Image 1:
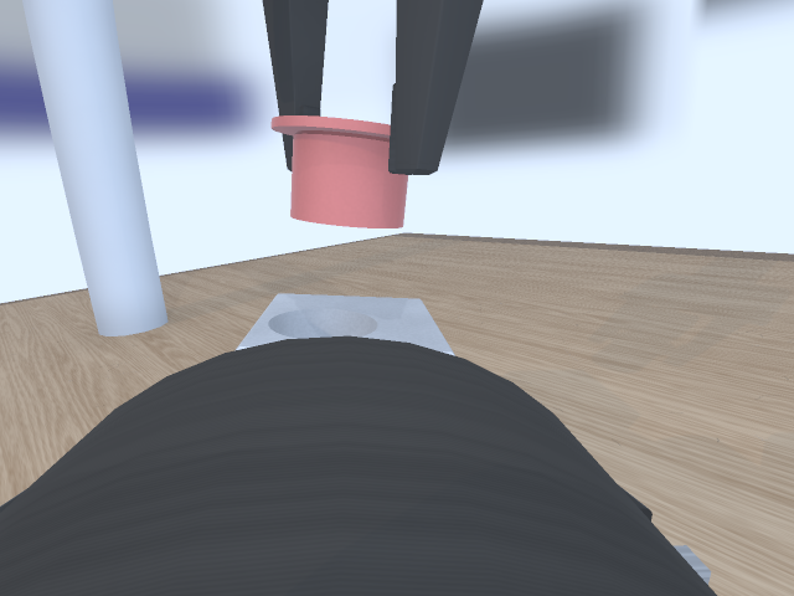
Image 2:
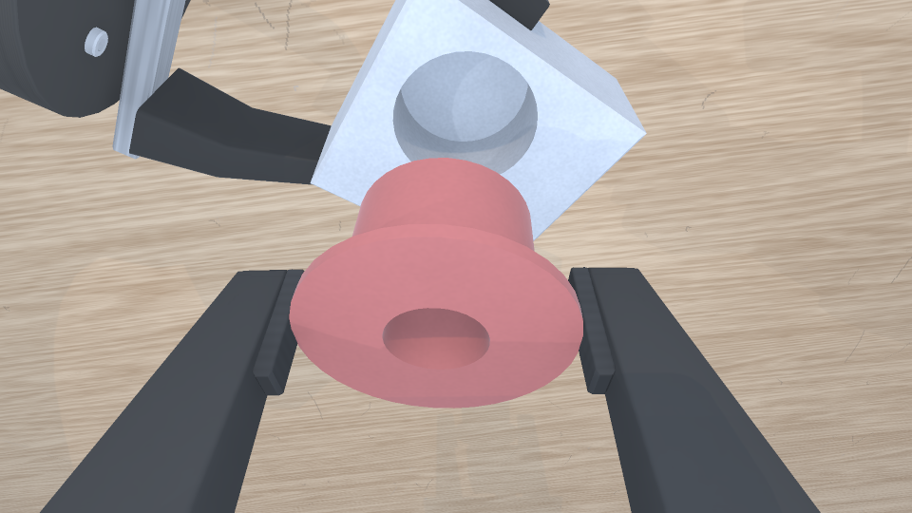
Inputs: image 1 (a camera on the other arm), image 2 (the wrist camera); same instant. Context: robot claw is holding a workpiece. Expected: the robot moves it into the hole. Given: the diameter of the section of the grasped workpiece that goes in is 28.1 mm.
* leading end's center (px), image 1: [347, 220]
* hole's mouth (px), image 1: [324, 322]
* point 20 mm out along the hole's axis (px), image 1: [326, 247]
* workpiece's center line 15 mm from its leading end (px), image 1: [352, 158]
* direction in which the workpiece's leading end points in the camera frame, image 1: [-0.10, 0.96, 0.25]
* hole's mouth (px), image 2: [465, 124]
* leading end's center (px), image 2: [444, 230]
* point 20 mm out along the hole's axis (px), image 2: [466, 184]
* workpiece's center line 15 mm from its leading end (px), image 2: [439, 302]
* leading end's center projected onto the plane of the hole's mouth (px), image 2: [447, 141]
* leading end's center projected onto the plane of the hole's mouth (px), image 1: [344, 324]

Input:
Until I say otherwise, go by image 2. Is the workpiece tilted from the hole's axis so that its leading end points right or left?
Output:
right

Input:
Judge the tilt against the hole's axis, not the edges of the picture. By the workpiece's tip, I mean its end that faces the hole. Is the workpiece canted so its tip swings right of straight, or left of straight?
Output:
Right

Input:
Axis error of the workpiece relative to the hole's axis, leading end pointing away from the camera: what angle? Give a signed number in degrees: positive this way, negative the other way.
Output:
-1

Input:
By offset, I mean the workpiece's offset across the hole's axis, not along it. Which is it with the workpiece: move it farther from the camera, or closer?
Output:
Move it closer to the camera, 3.9 mm.

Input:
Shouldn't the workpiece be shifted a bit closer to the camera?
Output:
Yes
